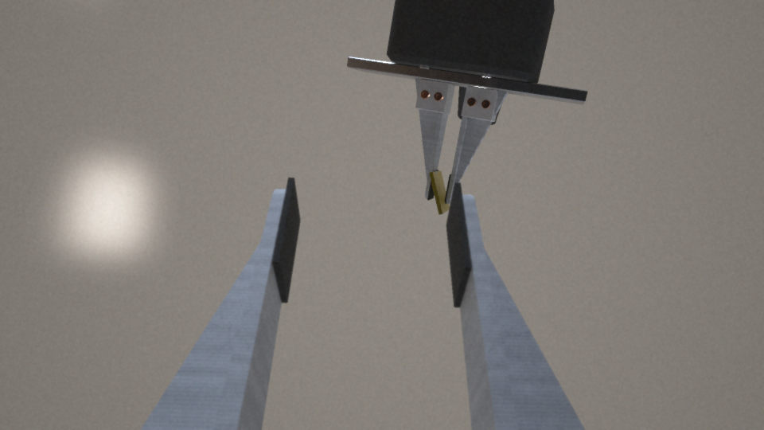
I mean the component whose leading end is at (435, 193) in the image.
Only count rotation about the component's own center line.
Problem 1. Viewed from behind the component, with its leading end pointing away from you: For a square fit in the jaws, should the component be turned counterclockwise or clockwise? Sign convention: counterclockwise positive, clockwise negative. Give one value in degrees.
25
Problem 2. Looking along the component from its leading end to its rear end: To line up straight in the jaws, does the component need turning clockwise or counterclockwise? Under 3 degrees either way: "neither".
Clockwise
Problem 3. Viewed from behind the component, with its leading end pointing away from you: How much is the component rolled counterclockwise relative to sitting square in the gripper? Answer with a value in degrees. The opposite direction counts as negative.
-25
